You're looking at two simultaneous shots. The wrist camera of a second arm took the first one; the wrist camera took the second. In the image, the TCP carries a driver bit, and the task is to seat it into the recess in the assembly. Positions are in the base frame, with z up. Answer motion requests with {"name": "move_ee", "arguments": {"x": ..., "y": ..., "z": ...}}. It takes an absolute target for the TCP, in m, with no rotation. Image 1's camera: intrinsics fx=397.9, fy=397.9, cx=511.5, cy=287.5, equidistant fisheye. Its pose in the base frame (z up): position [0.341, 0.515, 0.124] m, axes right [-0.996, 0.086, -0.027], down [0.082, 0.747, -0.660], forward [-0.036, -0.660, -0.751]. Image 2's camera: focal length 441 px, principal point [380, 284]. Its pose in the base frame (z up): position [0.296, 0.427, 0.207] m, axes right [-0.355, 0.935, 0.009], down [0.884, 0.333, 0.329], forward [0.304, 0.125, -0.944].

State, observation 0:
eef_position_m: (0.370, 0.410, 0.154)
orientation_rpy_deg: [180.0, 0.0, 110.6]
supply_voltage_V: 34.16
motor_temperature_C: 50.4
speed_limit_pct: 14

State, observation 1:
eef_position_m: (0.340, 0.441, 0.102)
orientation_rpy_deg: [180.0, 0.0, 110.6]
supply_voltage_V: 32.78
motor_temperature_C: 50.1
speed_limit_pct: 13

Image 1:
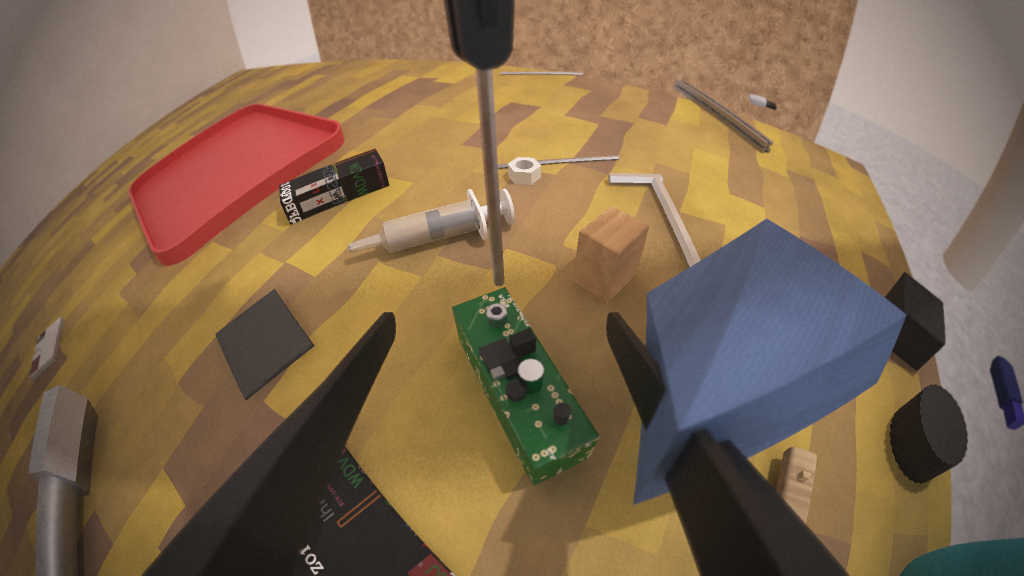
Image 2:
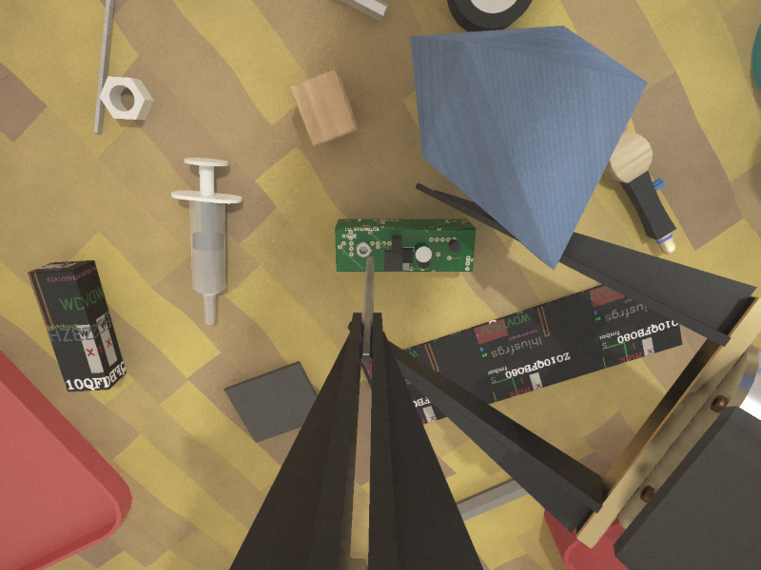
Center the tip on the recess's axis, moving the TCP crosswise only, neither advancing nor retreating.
{"name": "move_ee", "arguments": {"x": 0.341, "y": 0.438, "z": 0.102}}
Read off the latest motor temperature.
50.1 C
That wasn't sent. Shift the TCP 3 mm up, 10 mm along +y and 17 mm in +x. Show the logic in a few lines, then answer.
Now at (0.340, 0.441, 0.102)
Move by (0.017, 0.010, 0.003)
x: 0.340 + 0.017 = 0.357
y: 0.441 + 0.010 = 0.451
z: 0.102 + 0.003 = 0.105
Answer: {"name": "move_ee", "arguments": {"x": 0.357, "y": 0.451, "z": 0.105}}
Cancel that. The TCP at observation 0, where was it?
(0.370, 0.410, 0.154)
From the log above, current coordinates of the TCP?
(0.340, 0.441, 0.102)
